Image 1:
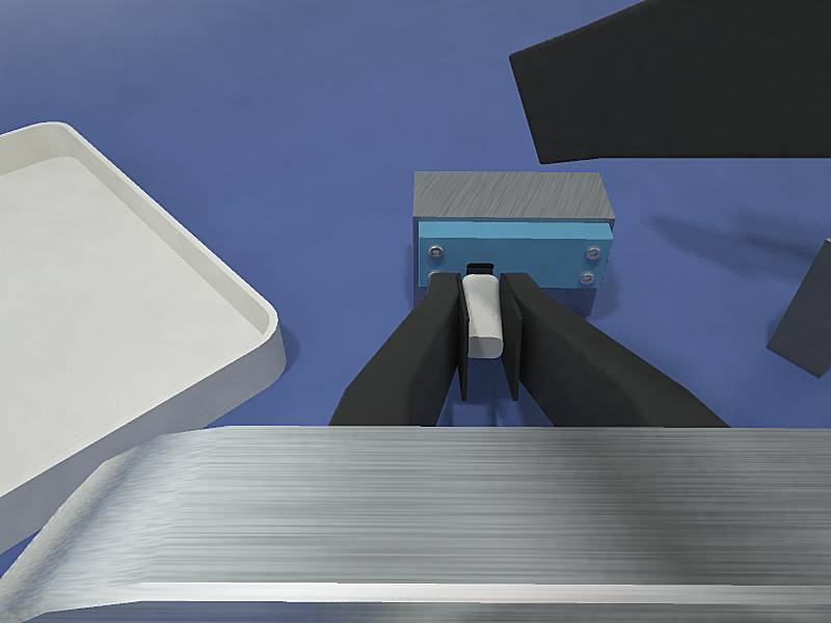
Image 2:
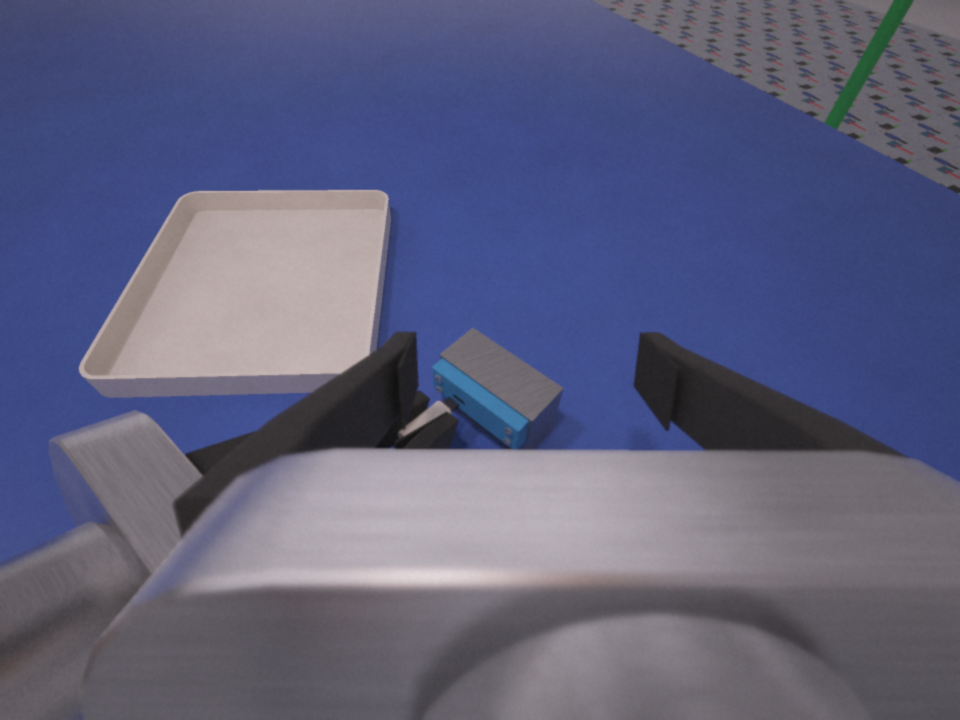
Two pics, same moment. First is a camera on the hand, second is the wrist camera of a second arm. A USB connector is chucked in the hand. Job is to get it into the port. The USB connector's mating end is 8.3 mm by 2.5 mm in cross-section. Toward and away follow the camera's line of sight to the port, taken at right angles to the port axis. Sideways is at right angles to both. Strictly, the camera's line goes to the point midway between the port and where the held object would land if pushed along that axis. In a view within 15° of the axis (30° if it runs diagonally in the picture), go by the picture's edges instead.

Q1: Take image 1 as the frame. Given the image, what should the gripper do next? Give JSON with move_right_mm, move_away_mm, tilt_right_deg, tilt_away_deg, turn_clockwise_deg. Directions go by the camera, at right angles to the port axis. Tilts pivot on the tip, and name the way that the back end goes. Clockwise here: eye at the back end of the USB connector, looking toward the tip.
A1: {"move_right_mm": 0.4, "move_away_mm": 1.2, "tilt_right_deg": 1, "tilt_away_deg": 3, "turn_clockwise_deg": 0}
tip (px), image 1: (479, 270)
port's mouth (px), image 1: (480, 266)
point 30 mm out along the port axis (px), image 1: (486, 333)
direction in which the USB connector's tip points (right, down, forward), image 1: [0.05, -0.66, 0.75]
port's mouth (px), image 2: (459, 399)
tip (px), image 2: (454, 401)
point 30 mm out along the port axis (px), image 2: (419, 435)
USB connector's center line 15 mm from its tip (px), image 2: (434, 418)
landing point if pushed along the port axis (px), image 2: (458, 397)
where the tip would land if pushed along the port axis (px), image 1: (478, 264)
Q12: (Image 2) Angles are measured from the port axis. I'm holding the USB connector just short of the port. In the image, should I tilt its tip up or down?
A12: Up
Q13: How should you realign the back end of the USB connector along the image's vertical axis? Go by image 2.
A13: Tilt it down
